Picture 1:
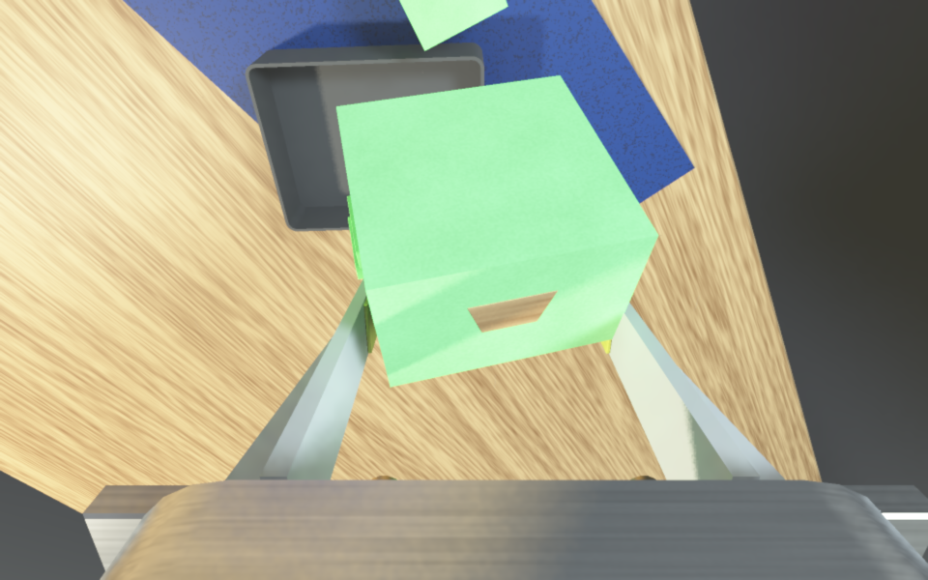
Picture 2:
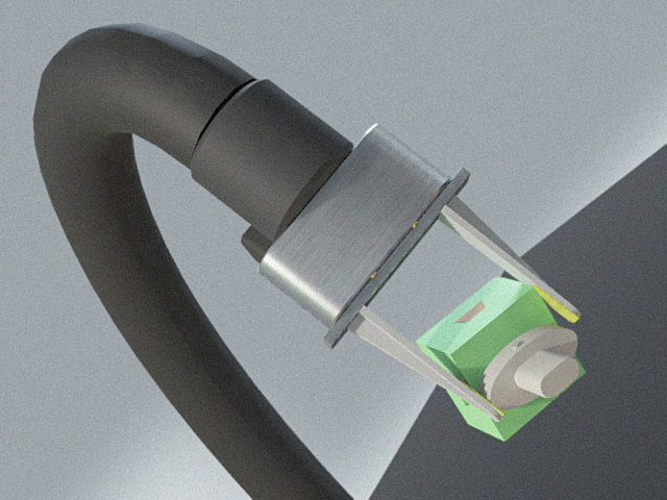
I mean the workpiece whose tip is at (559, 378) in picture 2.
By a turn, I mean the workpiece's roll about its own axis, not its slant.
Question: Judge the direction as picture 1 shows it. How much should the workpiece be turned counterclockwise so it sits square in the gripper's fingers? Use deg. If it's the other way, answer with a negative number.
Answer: -14
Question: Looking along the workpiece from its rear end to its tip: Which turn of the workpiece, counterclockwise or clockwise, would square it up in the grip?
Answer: Clockwise
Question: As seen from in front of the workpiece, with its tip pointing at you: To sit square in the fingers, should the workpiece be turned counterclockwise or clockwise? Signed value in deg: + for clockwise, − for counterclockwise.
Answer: -14
